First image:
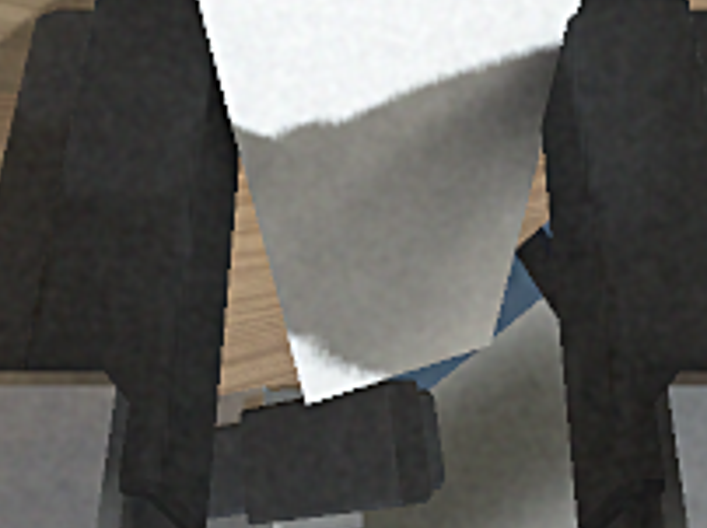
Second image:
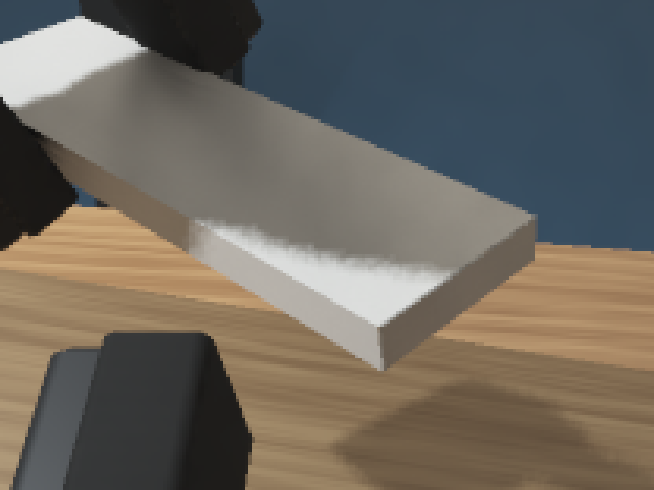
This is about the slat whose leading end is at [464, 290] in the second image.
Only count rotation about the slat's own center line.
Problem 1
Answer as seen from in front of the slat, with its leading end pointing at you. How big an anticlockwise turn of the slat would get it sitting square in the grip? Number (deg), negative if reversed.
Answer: 17
